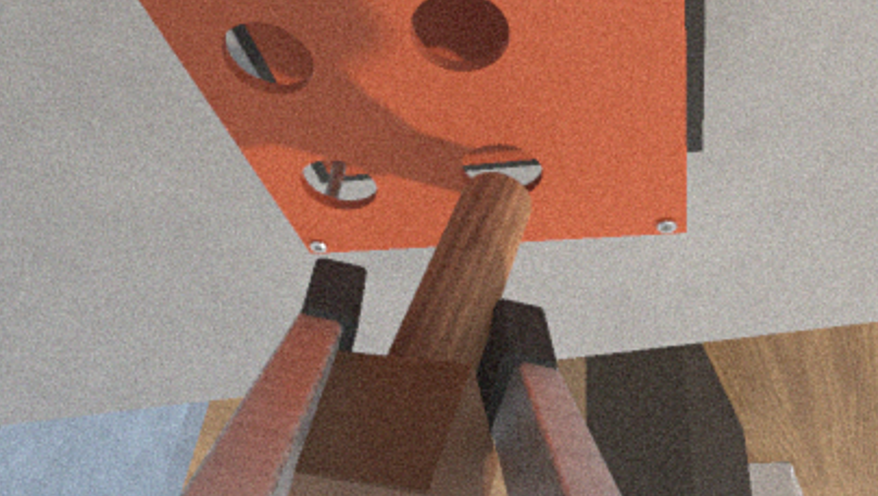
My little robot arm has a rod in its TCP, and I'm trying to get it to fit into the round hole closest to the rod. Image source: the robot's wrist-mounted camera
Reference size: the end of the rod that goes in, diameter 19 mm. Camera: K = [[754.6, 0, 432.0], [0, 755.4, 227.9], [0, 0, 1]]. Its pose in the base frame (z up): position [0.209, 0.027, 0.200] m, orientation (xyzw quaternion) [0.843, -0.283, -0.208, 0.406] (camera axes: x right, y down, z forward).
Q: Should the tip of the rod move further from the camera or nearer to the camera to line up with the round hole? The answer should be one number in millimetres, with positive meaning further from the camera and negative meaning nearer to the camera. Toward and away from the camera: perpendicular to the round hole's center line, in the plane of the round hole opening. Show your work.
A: Leading end at (496, 200), round hole at (500, 172)
Gap along the axis ≈ 8.3 mm
Pushed straight in, it lands at (498, 176)
Its miss has a component of 4.6 px further from the camera
Scale that way ≈ 2.38 px/mm
Offset = 4.6 / 2.38 = 1.9 mm
Answer: -1.9
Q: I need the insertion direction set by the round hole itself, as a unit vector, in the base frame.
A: [0.00, 0.00, -1.00]
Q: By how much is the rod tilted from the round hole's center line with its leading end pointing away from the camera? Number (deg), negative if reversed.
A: 12
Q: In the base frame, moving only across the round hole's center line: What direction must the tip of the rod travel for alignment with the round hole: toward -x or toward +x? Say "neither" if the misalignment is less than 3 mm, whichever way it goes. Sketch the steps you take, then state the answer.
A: Move to the right ≈ 0.4 mm, along [0.77, -0.64, 0.00]
Move further from the camera ≈ -1.9 mm, along [-0.64, -0.77, 0.00]
x: 0.4 × 0.77 + -1.9 × -0.64 = 1.5 mm
Answer: neither
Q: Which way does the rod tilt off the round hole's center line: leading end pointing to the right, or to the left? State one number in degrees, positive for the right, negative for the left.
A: 11
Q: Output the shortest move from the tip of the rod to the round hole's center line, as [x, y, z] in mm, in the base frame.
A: [1.5, 1.2, 0.0]
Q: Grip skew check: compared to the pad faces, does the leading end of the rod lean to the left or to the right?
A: right
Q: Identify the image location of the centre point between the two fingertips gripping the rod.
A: (421, 321)
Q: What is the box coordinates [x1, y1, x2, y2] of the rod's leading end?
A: [462, 171, 531, 228]
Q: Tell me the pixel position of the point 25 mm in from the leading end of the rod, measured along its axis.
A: (471, 263)
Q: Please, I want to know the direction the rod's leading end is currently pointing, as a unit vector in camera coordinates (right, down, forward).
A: [0.30, -0.63, 0.71]
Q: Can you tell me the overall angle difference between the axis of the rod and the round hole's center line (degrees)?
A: 16
